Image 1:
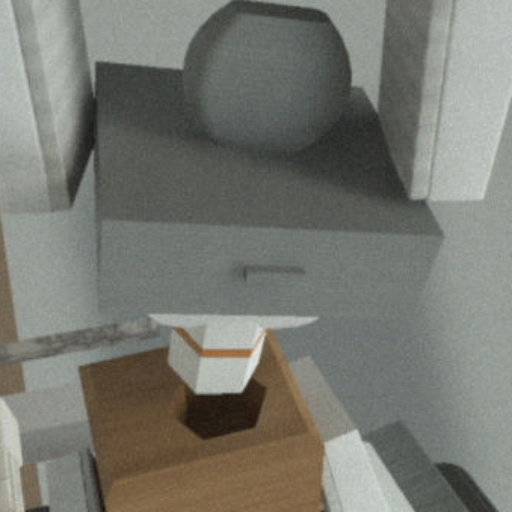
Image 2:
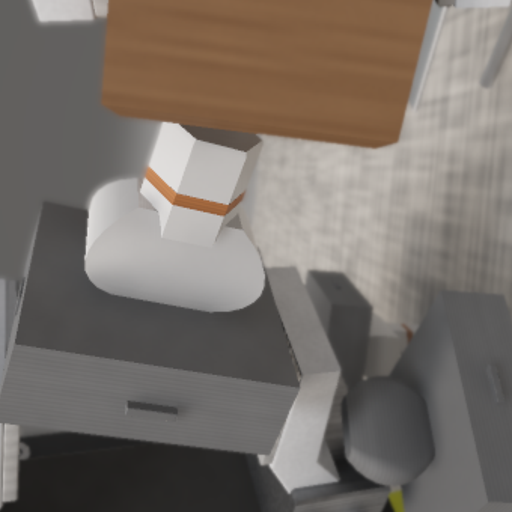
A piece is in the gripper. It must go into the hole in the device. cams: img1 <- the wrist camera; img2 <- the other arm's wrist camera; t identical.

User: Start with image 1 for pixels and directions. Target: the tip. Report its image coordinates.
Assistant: (212, 365)
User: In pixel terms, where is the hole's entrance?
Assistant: (217, 399)
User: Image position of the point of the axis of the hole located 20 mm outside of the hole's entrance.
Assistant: (209, 298)
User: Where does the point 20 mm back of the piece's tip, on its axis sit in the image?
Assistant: (234, 254)
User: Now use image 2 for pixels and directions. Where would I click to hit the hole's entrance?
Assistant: (222, 98)
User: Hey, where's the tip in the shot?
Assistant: (216, 127)
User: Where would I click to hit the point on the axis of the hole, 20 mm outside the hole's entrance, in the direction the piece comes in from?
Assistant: (202, 242)
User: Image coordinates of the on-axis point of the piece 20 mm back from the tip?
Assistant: (169, 259)
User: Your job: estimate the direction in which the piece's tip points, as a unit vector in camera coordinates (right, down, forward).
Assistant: [0.35, -0.87, -0.35]
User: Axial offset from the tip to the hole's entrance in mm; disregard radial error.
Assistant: 4.8 mm
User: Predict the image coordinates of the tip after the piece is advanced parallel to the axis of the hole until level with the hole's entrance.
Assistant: (221, 91)
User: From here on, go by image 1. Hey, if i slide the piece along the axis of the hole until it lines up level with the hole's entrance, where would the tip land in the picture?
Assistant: (214, 387)
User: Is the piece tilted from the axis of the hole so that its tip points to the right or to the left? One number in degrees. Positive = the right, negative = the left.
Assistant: -10.9
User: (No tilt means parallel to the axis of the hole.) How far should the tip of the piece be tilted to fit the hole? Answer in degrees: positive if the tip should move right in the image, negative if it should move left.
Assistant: +10.9°
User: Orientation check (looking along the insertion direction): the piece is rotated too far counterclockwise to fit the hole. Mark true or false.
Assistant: False
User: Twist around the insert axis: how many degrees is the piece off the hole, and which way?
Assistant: 7.6°, clockwise
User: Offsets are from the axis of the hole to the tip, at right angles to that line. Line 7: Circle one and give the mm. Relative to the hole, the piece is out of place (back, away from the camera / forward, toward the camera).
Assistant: Back, away from the camera, 2.5 mm
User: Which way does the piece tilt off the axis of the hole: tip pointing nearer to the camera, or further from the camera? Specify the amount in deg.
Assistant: nearer, 1.2 degrees
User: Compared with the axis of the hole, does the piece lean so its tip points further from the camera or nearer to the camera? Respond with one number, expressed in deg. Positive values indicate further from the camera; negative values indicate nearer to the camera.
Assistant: -1.2
